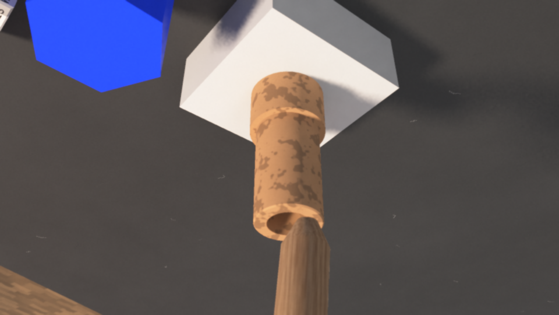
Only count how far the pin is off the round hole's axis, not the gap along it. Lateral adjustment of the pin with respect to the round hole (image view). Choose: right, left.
Left

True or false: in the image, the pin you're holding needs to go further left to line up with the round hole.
True

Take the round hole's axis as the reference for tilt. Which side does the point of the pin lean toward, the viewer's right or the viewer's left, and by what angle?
The viewer's right, 5°

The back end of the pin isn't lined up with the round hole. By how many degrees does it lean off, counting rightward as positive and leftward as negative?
-5°

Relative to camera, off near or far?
Near

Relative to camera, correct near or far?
Far
